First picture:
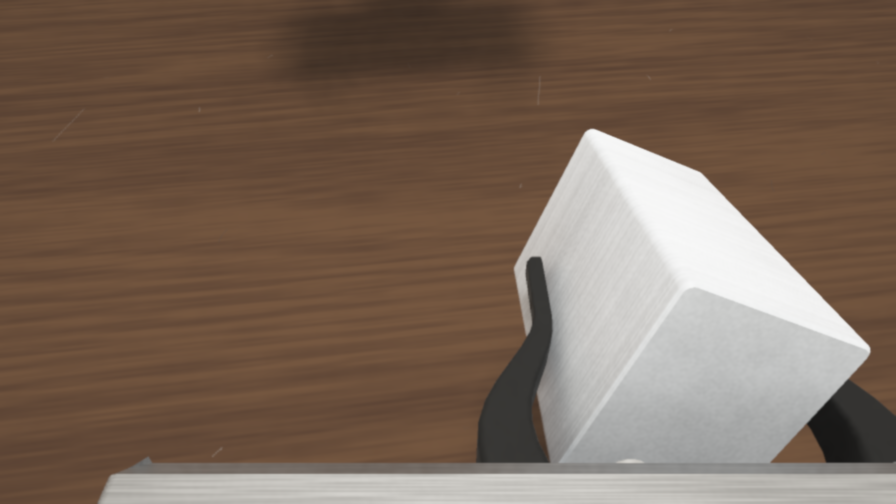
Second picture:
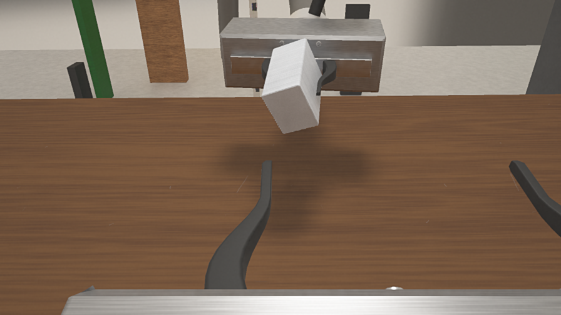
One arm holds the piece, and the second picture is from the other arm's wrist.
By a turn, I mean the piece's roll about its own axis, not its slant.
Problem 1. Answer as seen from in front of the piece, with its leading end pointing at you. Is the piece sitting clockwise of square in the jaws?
no
